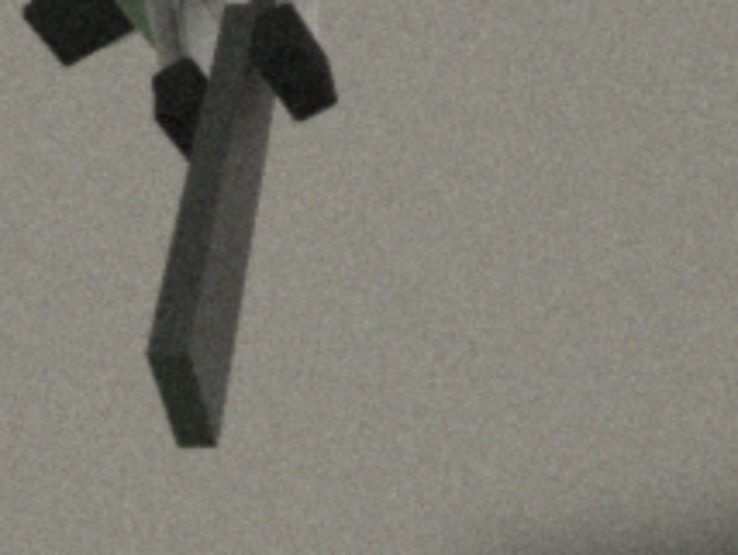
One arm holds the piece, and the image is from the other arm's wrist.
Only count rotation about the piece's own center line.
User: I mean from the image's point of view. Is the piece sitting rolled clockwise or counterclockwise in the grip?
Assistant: Clockwise
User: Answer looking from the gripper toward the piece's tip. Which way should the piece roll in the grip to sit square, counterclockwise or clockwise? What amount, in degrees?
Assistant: Clockwise, 20°
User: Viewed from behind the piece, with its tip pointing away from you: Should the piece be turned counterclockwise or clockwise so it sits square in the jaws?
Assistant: Clockwise
